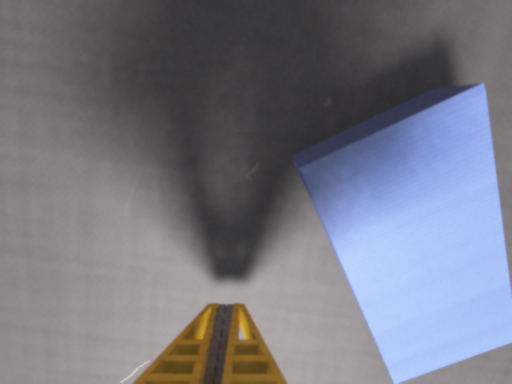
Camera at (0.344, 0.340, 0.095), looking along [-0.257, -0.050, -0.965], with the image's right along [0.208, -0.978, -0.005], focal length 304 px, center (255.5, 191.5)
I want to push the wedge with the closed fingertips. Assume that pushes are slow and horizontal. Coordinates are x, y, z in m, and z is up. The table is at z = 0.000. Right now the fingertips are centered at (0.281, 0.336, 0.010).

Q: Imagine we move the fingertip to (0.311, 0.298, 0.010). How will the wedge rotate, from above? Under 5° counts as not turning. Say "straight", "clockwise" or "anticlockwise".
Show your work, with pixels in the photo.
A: The push goes from (226, 311) to (368, 250).
In the photo, it goes mostly right.
The center of mass is at (408, 231). Projected to the push's height, it's at (413, 235).
The push's line passes through the center of mass.
Pushing right, through the center of mass, slides it with almost no turn.
Answer: straight
